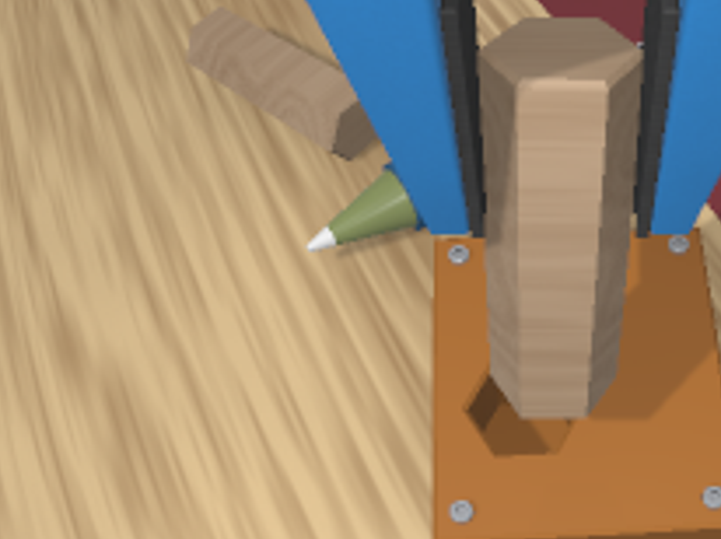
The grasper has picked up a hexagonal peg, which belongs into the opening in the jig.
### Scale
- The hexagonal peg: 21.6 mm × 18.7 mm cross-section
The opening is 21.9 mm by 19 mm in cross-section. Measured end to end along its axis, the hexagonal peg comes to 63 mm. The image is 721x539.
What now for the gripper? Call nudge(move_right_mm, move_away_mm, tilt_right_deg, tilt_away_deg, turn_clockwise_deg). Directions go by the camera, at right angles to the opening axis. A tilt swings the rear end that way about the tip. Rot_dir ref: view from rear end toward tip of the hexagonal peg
nudge(-5.6, 4.0, -2, -14, -3)

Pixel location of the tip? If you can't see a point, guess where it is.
[553, 379]

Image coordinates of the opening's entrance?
[524, 404]

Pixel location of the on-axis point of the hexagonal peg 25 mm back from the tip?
[556, 270]

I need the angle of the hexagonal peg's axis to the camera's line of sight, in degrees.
41°

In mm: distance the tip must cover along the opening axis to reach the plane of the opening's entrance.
18 mm

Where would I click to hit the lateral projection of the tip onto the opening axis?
[520, 360]

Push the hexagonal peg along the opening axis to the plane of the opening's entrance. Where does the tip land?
[554, 422]

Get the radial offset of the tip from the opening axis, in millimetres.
7 mm
